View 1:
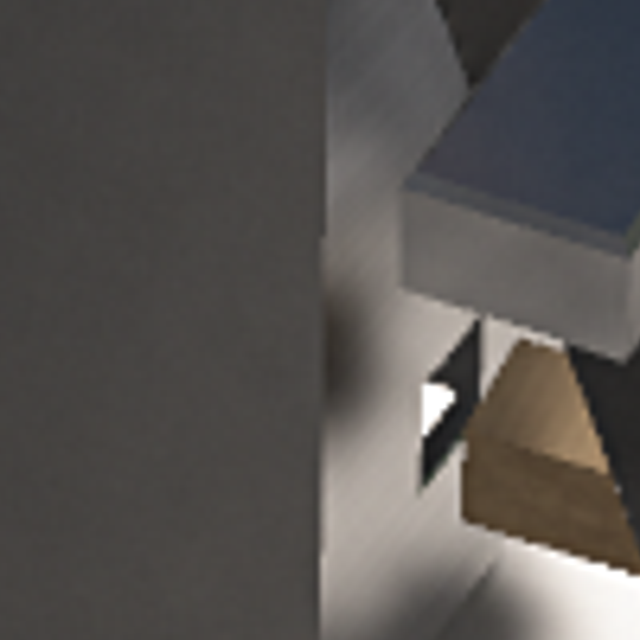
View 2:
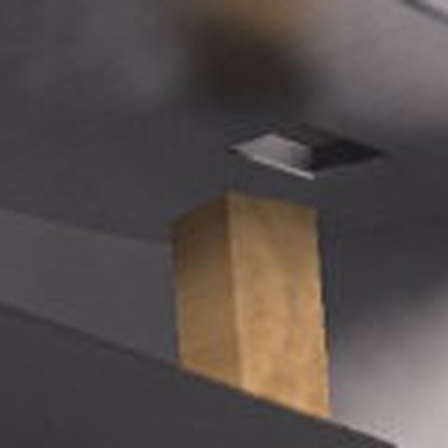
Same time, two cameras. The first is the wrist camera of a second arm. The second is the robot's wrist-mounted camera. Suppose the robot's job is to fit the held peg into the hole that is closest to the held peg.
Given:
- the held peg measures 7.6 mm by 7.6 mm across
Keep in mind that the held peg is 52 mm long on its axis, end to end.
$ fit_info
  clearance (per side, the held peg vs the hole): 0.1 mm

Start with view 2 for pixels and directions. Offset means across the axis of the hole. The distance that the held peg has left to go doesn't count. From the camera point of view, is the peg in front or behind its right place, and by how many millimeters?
Behind, 1.5 mm
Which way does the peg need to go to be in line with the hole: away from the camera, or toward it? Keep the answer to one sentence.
It needs to go toward the camera.
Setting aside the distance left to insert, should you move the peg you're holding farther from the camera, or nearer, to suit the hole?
Nearer
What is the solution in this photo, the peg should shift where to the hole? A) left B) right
B
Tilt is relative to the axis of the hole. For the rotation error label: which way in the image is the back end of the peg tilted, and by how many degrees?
Right, 4°
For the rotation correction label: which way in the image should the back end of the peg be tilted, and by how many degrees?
Left, 4°
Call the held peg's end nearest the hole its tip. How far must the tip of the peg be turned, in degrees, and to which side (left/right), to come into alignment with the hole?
4 degrees, right
